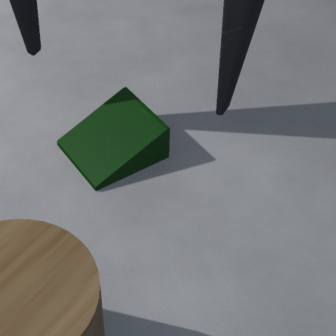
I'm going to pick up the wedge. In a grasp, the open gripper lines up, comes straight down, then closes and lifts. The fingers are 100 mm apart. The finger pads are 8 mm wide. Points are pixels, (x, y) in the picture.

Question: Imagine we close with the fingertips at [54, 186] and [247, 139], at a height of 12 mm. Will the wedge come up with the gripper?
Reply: No.
